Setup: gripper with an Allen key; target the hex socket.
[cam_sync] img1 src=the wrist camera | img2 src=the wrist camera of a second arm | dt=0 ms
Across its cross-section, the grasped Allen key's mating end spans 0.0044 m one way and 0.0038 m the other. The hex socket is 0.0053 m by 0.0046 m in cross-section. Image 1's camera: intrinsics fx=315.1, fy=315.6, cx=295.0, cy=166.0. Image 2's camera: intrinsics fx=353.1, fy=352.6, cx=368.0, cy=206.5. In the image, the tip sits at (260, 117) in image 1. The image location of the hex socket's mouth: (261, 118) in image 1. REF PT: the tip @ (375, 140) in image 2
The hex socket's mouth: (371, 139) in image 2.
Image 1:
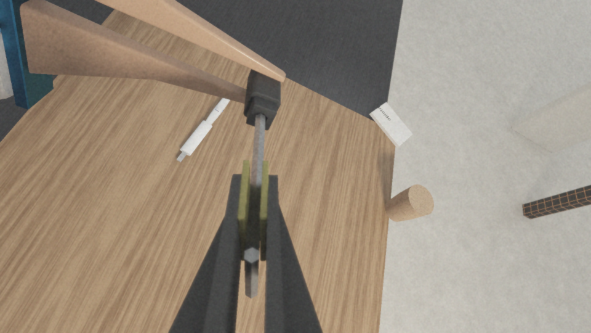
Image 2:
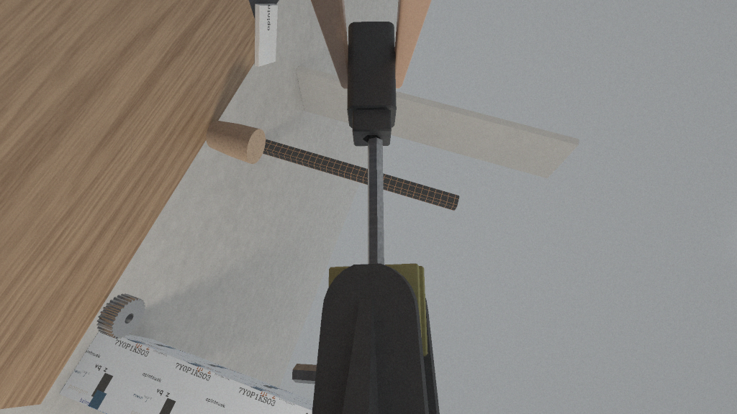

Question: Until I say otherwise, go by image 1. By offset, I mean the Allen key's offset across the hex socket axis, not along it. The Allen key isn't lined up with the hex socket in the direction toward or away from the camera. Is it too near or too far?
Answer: Too near
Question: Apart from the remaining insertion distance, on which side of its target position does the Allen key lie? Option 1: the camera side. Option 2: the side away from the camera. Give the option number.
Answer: 1
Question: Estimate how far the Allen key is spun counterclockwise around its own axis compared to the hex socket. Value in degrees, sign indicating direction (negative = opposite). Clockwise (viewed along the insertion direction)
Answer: 19
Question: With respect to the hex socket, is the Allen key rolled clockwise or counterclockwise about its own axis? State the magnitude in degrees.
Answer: counterclockwise, 19 deg
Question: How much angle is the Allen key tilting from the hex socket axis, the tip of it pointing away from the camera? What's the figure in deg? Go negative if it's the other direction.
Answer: 0
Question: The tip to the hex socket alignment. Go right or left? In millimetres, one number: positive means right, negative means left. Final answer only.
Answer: 0.3
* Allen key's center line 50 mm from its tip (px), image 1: (254, 224)
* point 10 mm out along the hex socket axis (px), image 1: (260, 134)
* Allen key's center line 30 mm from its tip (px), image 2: (375, 247)
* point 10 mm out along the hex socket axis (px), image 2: (372, 172)
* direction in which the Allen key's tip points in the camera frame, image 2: [0.00, -0.96, 0.27]
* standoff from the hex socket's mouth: 0.7 mm
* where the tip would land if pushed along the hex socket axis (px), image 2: (375, 137)
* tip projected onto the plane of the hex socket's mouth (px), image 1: (260, 116)
